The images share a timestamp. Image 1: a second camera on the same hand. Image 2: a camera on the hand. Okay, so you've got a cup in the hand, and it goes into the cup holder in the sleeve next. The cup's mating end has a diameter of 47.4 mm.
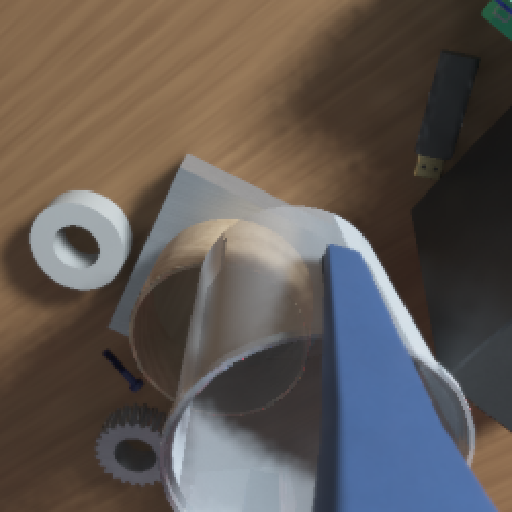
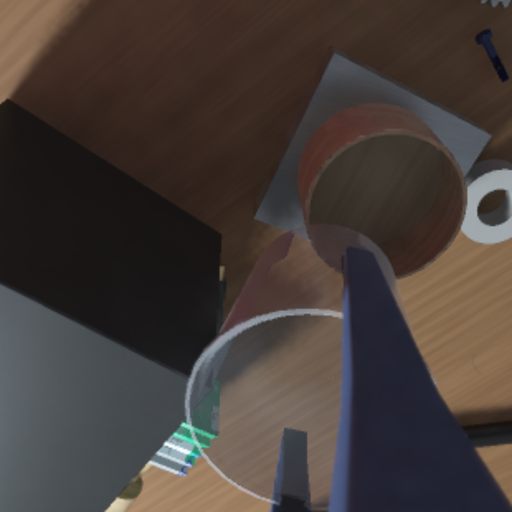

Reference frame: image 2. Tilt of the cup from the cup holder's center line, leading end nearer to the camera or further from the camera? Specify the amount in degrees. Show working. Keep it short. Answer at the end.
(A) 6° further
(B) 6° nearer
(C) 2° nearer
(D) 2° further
Leading end at (323, 291)
50 mm back along its center line: (315, 383)
If it were straight, that would be at (344, 391)
The difference has a component of 15.6 px nearer to the camera
At about 2.98 px/mm, that's 15.6 / 2.98 = 5.2 mm
Its tail end leans asin(5.2 / 50) = 6° that way, so its leading end points further from the camera
Answer: A
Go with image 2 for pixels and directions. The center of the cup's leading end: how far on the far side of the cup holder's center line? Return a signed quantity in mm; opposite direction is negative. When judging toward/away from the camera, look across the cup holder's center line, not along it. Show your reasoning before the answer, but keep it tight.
Image 2: leading end at (323, 291), cup holder at (386, 211)
Image 1: leading end at (289, 288), cup holder at (218, 343)
Let g be the gap along the axis, d the offset away from image 2's camera, and s the offset to the right in image 2
s ≈ -27.4 mm
In image 2 it looks 14.1 mm out along the axis: 0.45 g + 0.88 d + 0.13 s = 14.1
In image 1 it looks -18.8 mm out along the axis: 0.55 g - 0.69 d + 0.47 s = -18.8
Solving: g = 8.8 mm, d = 15.6 mm
Answer: 15.6
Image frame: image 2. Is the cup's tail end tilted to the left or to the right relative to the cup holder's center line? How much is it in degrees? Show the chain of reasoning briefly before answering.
Leading end at (323, 291)
50 mm back along its center line: (315, 383)
If it were straight, that would be at (344, 391)
The difference has a component of 24.4 px to the left
At about 3.86 px/mm, that's 24.4 / 3.86 = 6.3 mm
Its tail end leans asin(6.3 / 50) = 7° that way, so its leading end points to the right
Answer: 7° left
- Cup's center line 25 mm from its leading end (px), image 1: (298, 344)
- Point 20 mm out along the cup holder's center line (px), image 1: (207, 383)
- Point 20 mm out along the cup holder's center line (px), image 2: (399, 239)
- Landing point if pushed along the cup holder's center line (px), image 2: (320, 278)
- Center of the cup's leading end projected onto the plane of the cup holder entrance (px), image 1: (291, 273)
